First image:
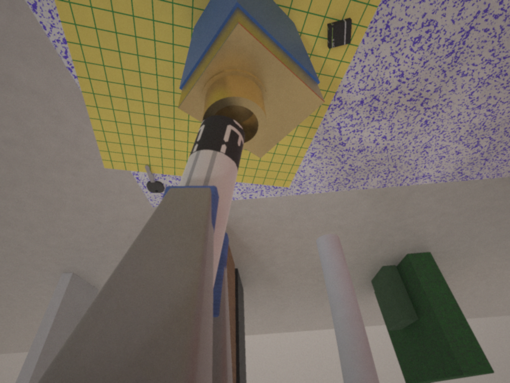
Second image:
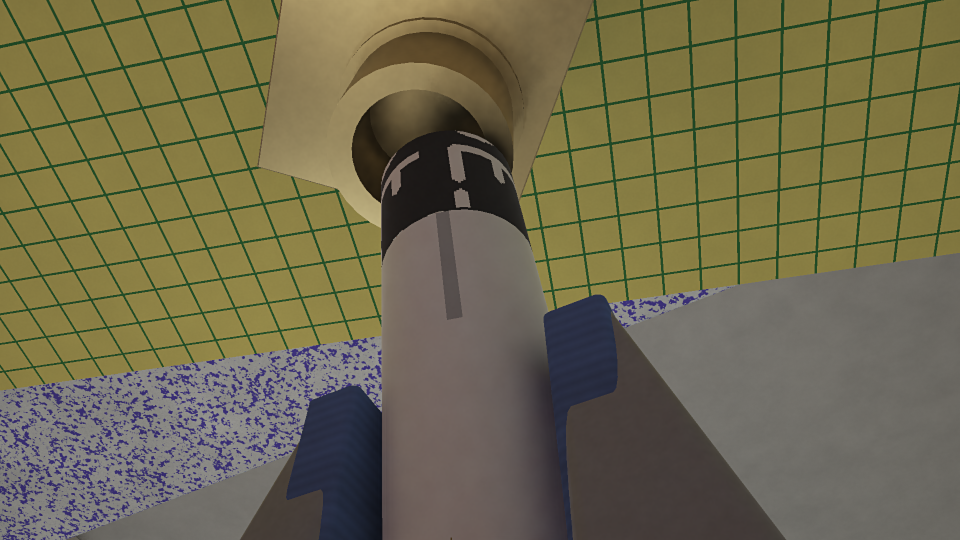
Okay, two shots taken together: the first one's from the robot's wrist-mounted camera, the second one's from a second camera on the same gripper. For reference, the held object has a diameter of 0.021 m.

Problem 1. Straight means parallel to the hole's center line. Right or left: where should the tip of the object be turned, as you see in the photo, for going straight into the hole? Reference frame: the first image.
left
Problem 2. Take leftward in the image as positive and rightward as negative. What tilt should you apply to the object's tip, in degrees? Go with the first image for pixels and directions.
10°
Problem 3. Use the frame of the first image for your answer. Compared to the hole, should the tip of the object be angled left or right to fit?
Left.
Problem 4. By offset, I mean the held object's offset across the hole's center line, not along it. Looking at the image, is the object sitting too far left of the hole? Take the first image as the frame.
Yes
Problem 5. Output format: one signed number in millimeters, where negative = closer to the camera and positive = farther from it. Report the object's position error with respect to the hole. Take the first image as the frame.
2.7
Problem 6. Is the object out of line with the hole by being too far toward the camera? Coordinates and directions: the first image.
No
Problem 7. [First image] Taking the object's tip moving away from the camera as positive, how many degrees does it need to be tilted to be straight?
5°
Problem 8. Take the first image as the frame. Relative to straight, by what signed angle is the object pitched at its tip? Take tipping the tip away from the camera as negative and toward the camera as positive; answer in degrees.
+5°
